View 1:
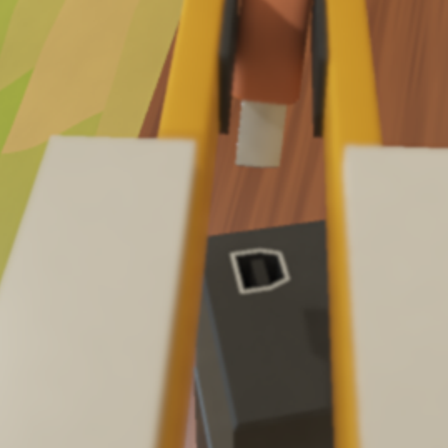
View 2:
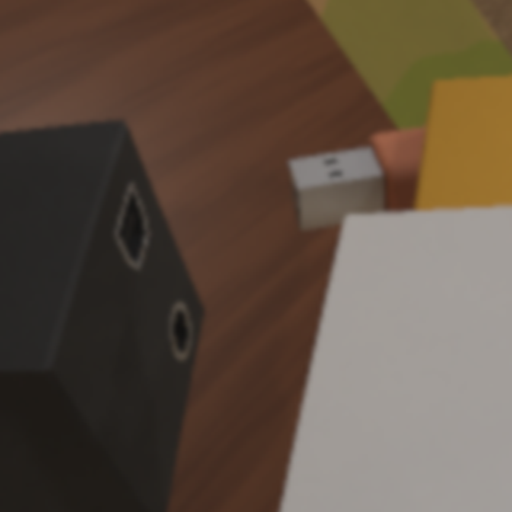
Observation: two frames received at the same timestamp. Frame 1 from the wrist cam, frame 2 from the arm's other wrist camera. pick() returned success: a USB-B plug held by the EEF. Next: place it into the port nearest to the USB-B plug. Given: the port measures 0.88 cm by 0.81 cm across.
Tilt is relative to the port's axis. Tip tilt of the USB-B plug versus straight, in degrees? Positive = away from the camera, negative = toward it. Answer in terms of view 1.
-19°
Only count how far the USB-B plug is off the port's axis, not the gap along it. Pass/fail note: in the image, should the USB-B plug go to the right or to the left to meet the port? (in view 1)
To the right
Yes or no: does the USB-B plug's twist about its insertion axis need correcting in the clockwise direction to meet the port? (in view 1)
No
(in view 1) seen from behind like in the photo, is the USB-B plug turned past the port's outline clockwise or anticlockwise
clockwise
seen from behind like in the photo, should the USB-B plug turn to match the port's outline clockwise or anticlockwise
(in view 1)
anticlockwise
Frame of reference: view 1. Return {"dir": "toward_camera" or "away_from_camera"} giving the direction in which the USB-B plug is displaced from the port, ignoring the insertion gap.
{"dir": "away_from_camera"}
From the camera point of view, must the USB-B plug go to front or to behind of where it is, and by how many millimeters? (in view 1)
To front, 4.0 mm
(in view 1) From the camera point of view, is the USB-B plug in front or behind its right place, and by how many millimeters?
Behind, 4.0 mm
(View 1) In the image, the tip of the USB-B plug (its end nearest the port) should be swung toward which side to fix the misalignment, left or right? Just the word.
right
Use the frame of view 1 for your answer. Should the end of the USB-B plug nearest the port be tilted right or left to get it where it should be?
right
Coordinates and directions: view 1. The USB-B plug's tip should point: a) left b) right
b
